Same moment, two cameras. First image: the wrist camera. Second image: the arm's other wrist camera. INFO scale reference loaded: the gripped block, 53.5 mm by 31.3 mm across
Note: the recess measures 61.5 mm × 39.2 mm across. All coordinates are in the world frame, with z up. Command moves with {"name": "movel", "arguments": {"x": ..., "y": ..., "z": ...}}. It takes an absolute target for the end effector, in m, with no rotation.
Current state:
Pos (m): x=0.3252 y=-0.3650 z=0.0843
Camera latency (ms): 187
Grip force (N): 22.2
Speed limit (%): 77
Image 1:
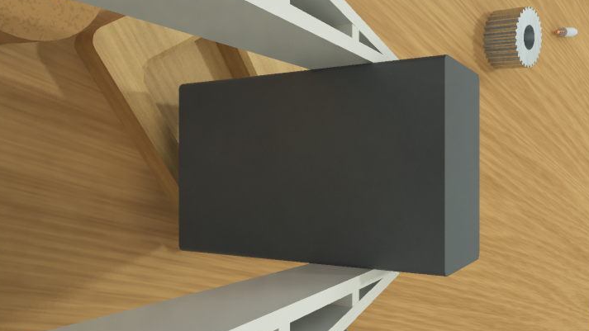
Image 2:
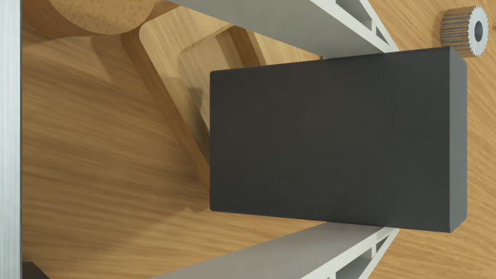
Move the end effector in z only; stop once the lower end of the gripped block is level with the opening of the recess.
{"name": "movel", "arguments": {"x": 0.3252, "y": -0.3650, "z": 0.0710}}
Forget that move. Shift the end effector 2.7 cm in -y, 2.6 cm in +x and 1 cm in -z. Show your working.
Now at x=0.3252 y=-0.3650 z=0.0843
Move by x=0.0260 y=-0.0270 z=-0.0100
x: 0.3252 + 0.0260 = 0.3512
y: -0.3650 - 0.0270 = -0.3920
z: 0.0843 - 0.0100 = 0.0743
Final answer: {"name": "movel", "arguments": {"x": 0.3512, "y": -0.3920, "z": 0.0743}}
